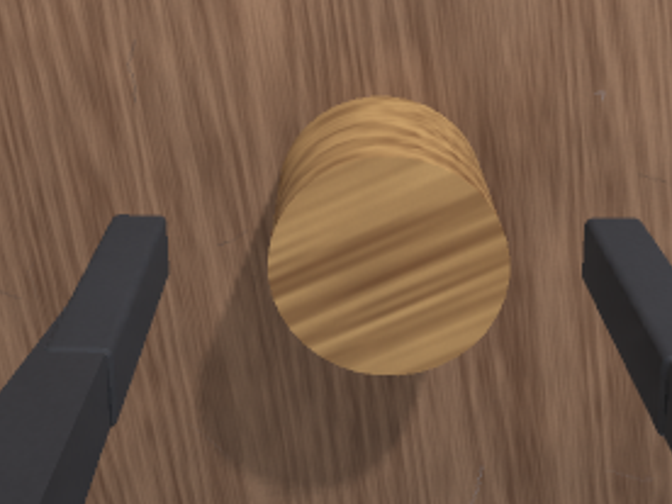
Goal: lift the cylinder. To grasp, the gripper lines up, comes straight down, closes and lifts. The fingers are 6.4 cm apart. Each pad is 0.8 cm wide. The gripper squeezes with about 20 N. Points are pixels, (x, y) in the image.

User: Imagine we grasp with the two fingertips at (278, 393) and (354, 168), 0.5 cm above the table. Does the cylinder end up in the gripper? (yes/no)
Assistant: no
